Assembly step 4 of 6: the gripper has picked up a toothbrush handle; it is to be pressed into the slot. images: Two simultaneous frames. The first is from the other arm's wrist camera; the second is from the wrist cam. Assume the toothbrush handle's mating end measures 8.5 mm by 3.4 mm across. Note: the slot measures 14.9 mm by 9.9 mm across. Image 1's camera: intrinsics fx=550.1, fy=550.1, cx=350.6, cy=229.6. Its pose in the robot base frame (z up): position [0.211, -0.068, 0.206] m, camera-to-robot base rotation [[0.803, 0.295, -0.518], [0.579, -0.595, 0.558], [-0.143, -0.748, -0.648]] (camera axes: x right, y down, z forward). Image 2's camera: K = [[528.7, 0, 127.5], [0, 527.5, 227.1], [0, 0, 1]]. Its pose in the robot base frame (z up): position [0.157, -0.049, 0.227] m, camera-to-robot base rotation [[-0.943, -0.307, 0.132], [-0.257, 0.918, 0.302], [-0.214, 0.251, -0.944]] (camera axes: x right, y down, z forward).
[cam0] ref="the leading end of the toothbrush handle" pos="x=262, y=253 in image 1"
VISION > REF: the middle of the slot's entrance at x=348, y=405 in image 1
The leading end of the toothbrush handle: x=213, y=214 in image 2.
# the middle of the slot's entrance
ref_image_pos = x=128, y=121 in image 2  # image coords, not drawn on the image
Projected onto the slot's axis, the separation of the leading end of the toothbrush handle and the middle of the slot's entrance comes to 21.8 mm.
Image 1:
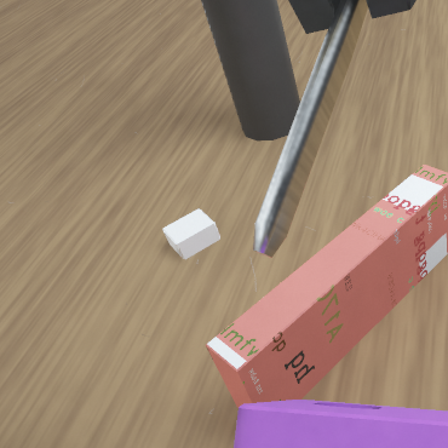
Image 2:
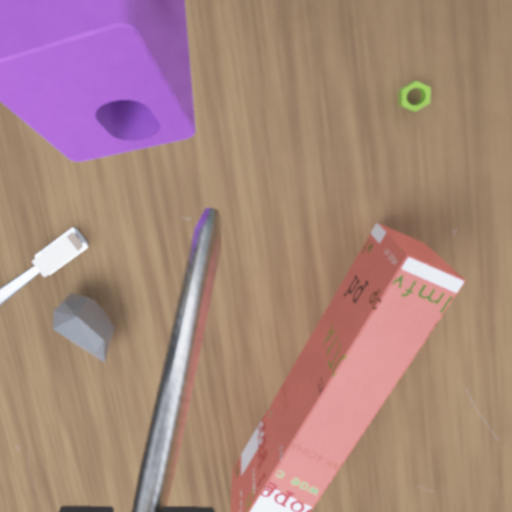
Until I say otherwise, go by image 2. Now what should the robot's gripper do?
Tilt the toothbrush handle's tail end 16.2 degrees right, pivoting on its leading end. Twist it 4.3 degrees counterclockwise, as seen from its tail end. Shift the toothbrush handle 12.9 mm left and 8.5 mm away from the camera. Then slide it straight in.
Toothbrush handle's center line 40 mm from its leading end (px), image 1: x=345, y=30
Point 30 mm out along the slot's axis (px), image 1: x=362, y=216
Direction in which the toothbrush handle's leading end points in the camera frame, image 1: [-0.33, 0.93, -0.15]
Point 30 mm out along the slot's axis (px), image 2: x=134, y=284
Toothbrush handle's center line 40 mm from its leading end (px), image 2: x=151, y=499
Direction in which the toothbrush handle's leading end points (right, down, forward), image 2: [0.25, -0.93, 0.29]
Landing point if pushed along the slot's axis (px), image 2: x=202, y=89
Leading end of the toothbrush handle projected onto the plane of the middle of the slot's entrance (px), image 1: x=245, y=398
